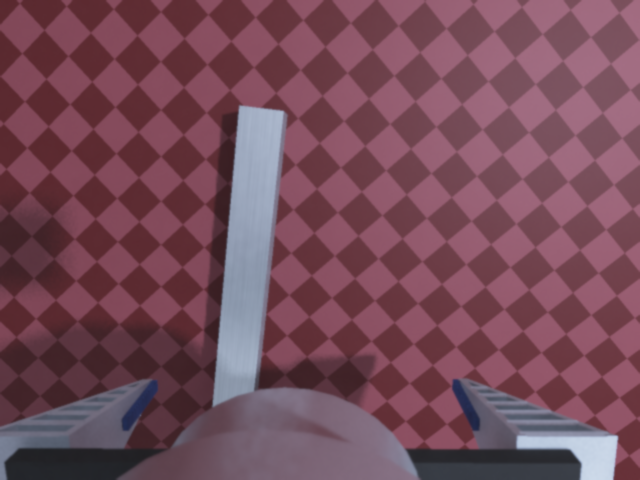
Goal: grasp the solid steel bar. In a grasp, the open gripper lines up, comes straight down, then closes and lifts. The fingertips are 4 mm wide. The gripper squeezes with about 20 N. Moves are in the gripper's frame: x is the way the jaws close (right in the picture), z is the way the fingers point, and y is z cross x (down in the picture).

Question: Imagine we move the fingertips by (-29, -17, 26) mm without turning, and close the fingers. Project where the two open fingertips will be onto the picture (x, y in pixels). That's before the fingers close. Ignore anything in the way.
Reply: (105, 311) and (360, 309)

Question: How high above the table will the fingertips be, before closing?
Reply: 20 mm

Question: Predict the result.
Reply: The fingers miss it, and close on air.
